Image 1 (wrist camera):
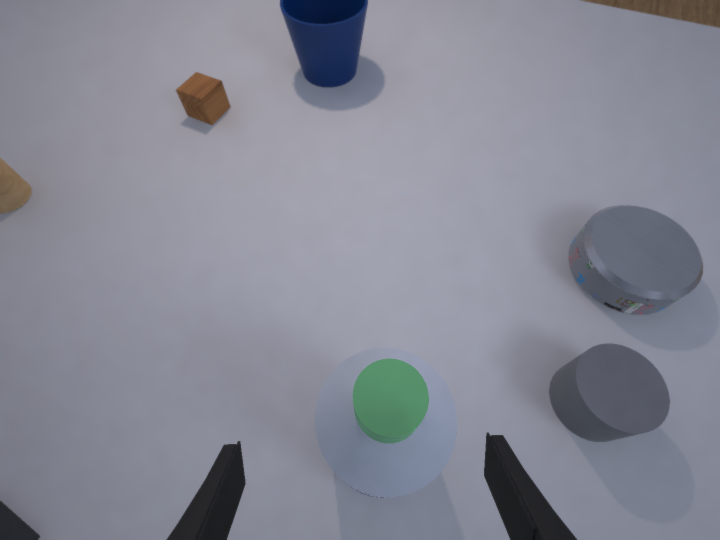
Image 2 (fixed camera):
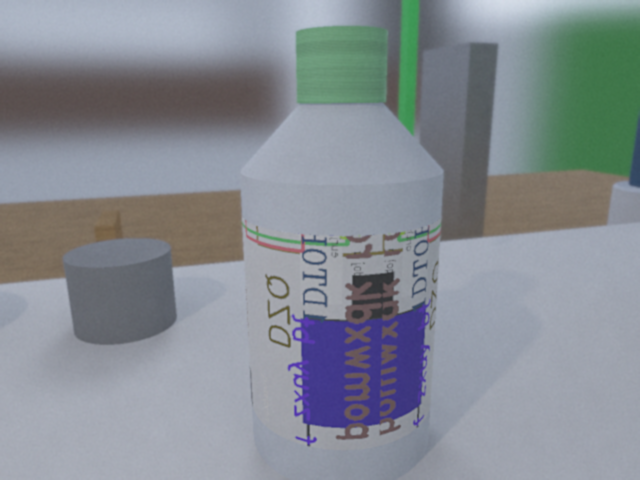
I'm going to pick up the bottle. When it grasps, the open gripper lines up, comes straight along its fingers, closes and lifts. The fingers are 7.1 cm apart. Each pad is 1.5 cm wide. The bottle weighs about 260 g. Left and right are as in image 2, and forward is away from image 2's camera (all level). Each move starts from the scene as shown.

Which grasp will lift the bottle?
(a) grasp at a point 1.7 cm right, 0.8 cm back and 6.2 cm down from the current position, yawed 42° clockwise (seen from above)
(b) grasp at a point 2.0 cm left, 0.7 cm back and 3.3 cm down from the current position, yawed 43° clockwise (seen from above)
(b)

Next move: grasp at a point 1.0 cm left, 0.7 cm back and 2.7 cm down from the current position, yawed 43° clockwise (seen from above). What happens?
It slips out of the fingers as they lift.

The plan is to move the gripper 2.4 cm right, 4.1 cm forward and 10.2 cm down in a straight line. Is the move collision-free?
Yes.

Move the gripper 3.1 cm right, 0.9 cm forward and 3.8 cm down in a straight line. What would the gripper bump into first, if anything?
Nothing

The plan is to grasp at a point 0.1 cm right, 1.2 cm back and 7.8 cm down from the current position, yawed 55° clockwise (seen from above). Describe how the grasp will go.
It slips out as the fingers close.

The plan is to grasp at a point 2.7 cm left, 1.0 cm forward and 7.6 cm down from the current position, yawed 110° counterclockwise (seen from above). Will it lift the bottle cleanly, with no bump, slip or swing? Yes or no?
No
